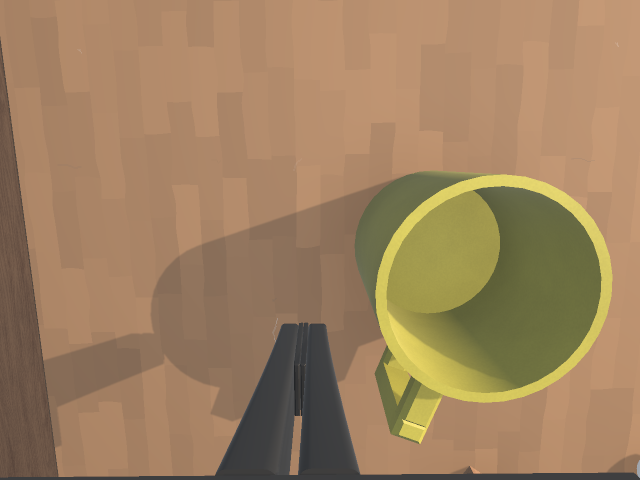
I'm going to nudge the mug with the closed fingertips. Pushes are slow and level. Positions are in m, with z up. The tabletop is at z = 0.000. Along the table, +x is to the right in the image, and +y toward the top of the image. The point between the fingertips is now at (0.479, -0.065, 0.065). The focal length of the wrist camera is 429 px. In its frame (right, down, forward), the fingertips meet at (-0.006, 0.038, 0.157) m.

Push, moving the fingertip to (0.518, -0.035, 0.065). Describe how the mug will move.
It slides, and turns clockwise by about 25° (seen from above).
